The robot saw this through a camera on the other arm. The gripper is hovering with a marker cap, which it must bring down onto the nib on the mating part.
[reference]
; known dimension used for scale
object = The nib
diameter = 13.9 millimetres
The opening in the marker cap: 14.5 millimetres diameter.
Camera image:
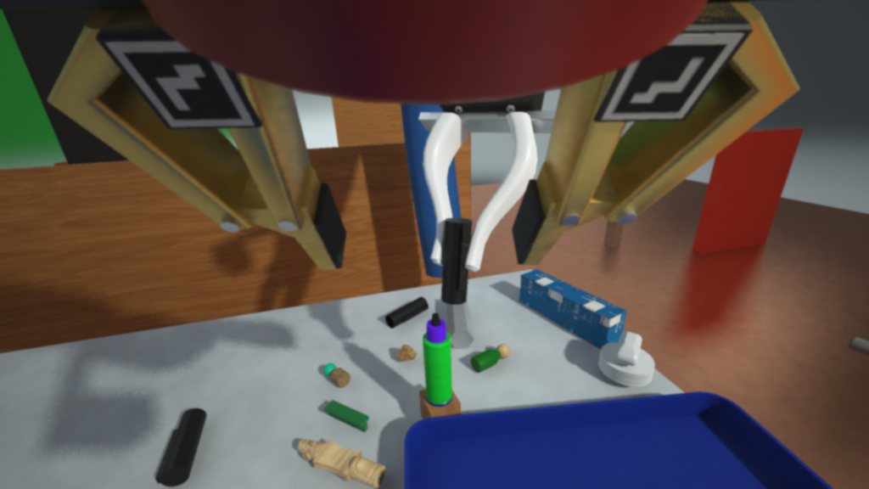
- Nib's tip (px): (435, 314)
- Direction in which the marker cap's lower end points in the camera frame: [-0.04, 0.96, 0.26]
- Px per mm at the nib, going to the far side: 0.8
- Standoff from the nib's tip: 13.0 mm
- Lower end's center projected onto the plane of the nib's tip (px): (454, 316)
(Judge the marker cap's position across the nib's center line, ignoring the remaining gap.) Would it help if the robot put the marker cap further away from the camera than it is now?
Yes
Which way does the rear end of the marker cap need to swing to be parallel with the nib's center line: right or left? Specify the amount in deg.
Left, 4.7°
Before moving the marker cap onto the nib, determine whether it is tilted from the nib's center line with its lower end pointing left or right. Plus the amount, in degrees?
Left, 4.7°
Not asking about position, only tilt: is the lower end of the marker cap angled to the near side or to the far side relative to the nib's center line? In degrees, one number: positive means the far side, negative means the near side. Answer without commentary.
-6.6
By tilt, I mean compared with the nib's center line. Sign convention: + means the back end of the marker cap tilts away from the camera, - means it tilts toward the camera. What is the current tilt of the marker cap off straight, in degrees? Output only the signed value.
+6.6
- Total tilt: 8.1°
